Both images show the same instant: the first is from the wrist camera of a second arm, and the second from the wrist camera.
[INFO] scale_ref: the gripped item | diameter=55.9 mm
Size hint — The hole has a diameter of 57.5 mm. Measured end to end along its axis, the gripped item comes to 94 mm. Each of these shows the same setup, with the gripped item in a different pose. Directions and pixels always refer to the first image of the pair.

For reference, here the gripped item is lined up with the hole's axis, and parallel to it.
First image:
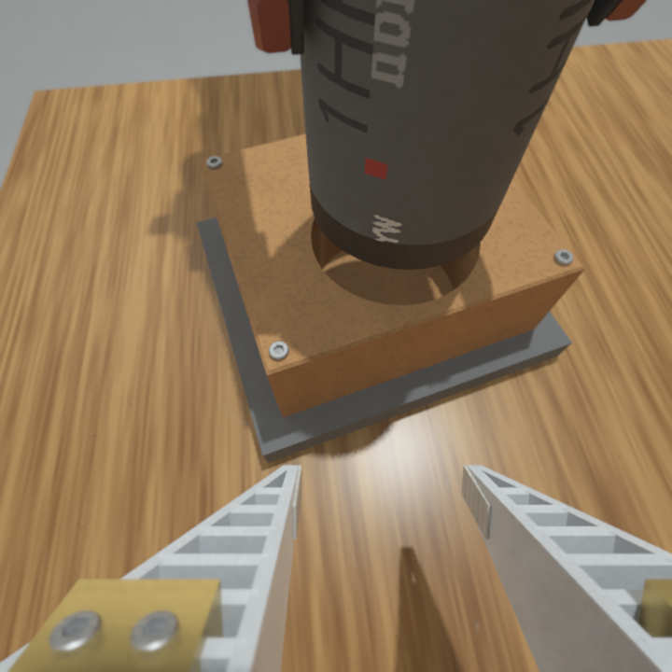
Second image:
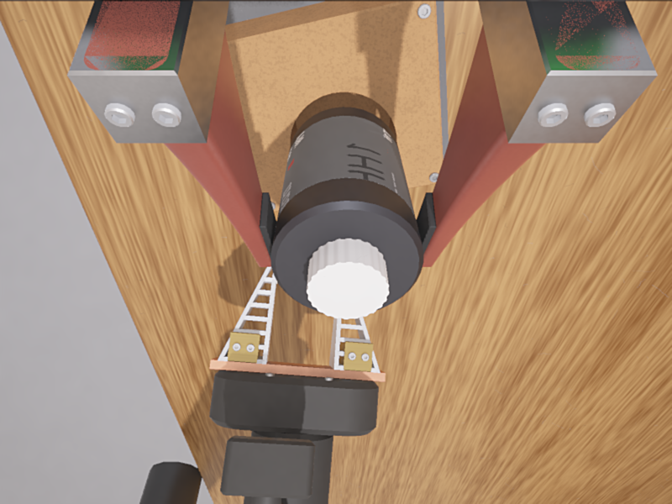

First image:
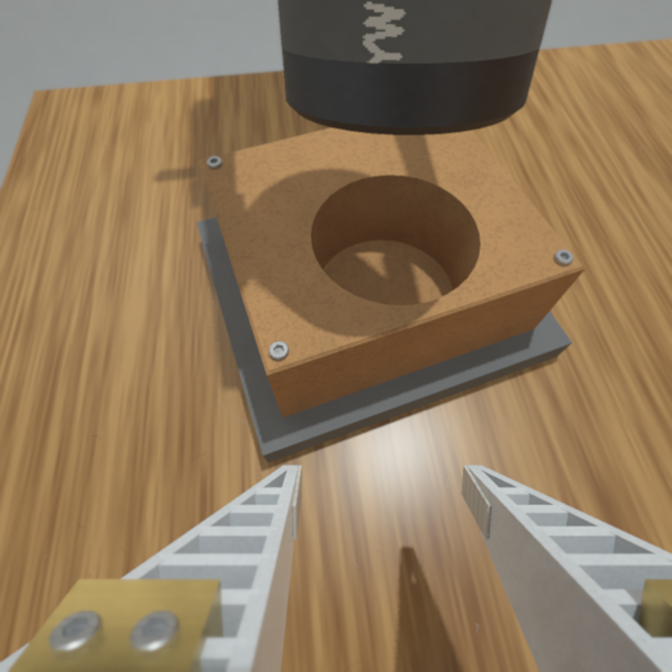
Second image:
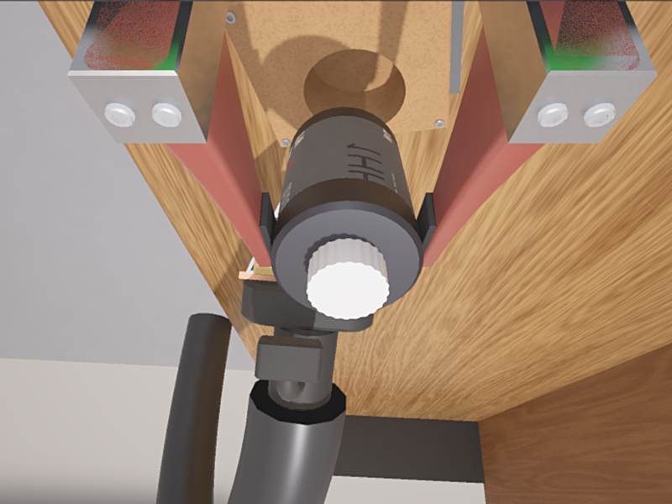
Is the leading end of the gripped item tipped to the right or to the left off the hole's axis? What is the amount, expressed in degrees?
Right, 4°

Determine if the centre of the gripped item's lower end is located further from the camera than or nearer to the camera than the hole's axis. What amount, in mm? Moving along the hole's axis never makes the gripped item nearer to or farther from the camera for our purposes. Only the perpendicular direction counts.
Nearer, 1.5 mm

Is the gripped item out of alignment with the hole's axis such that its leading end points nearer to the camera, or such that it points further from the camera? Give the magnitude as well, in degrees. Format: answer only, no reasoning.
Nearer, 20°
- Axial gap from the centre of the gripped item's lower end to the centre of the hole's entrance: 47.1 mm

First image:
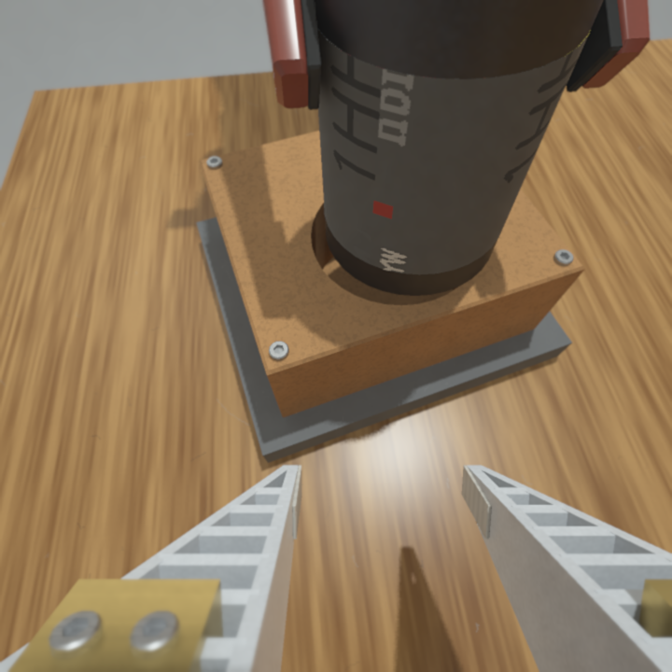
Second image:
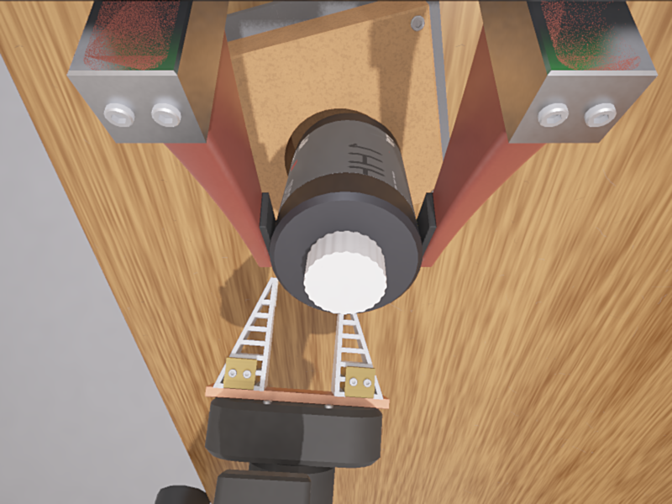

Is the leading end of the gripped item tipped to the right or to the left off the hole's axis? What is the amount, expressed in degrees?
Right, 2°

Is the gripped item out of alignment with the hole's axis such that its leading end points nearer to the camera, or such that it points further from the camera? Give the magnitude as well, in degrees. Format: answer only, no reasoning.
Nearer, 2°
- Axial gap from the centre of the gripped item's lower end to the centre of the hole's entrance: 1.2 mm

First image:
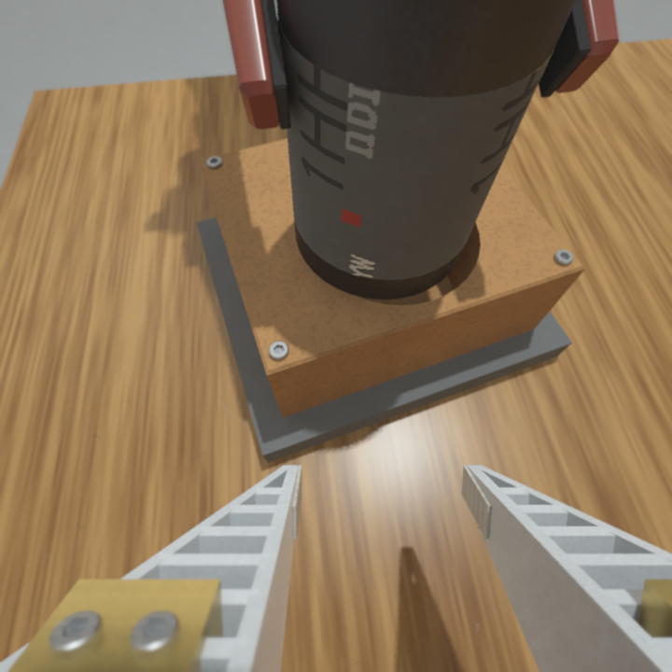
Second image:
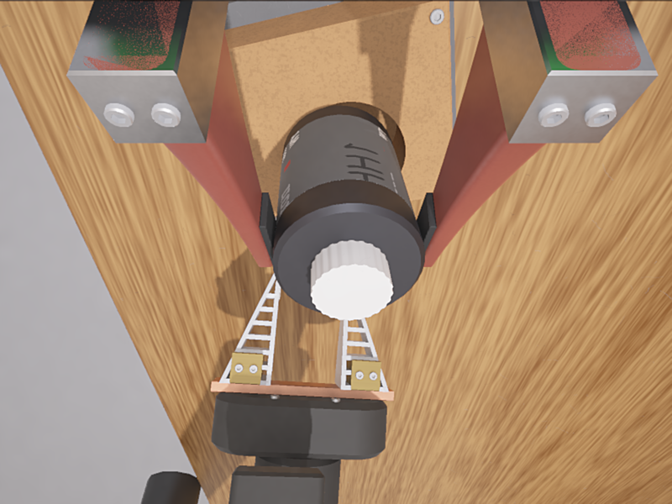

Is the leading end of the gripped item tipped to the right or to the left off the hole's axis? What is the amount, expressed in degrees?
Left, 2°

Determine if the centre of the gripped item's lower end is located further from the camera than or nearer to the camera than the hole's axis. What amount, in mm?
Nearer, 1.6 mm

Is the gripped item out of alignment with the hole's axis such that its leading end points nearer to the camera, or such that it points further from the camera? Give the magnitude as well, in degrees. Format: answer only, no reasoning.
0°
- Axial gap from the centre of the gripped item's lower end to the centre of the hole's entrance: 1.0 mm

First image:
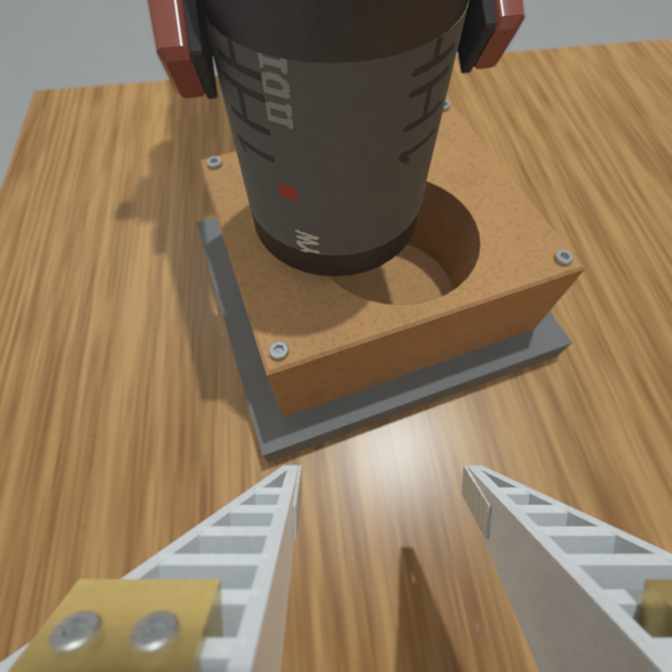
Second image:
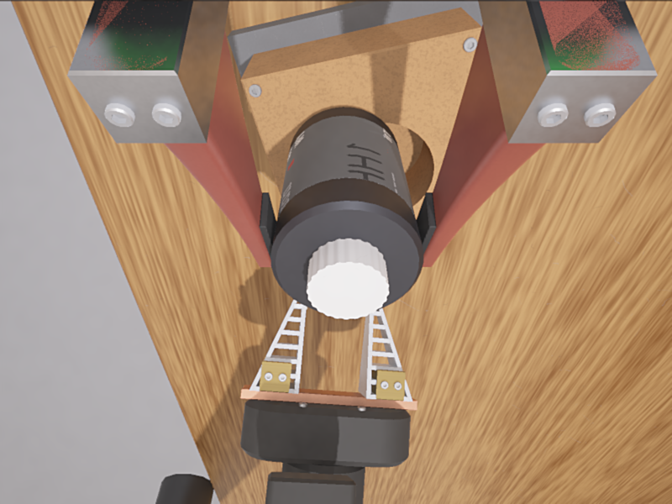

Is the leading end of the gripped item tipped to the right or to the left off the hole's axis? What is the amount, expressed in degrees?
0°

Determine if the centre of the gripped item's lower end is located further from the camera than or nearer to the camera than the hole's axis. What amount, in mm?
Further, 5.3 mm

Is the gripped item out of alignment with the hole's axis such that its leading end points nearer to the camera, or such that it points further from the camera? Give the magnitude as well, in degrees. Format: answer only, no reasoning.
0°
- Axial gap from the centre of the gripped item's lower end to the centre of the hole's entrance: 2.0 mm

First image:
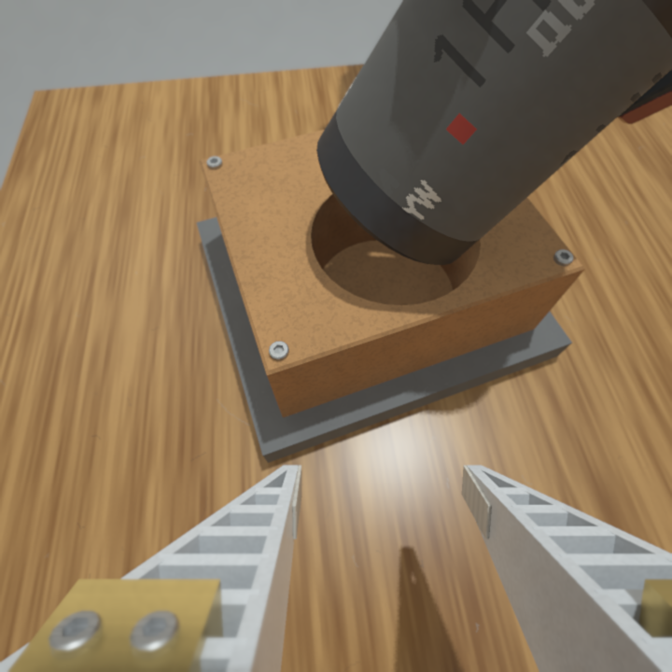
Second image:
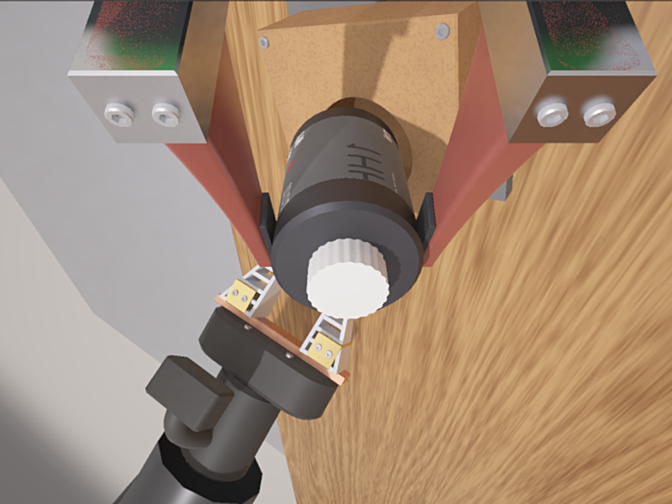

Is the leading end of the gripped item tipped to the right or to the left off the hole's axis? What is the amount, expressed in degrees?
Left, 30°

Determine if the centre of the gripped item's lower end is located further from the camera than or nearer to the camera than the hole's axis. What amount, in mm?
Further, 0.7 mm

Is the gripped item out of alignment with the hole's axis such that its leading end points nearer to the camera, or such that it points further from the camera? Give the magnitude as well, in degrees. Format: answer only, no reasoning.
Nearer, 17°
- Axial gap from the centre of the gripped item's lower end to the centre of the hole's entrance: 14.6 mm
